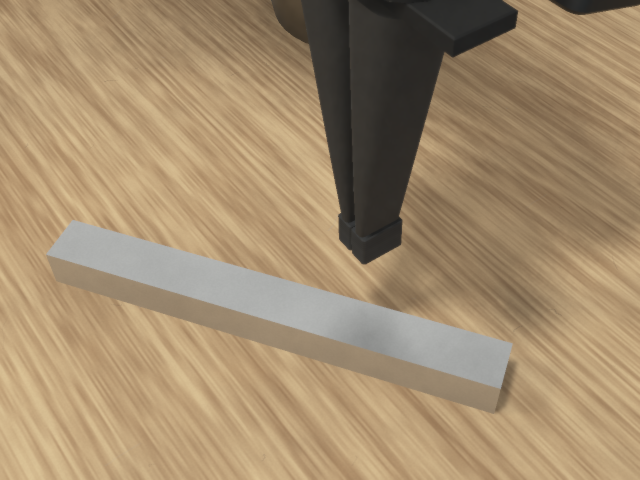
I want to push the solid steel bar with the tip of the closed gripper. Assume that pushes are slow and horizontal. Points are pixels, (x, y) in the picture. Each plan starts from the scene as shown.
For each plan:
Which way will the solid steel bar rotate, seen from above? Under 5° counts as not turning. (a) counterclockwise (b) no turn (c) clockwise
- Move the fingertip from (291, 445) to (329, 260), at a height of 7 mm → a
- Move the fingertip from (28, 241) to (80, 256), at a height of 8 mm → b
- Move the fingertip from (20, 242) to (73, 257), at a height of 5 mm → b
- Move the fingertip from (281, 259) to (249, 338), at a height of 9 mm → a
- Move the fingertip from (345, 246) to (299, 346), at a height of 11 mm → c
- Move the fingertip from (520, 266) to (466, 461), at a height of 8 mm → c
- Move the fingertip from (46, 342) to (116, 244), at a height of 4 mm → c
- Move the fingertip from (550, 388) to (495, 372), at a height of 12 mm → b
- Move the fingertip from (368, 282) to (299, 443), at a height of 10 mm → c
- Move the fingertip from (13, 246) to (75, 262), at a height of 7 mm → b
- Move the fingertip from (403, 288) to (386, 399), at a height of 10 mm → c
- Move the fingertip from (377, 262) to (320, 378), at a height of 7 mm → c
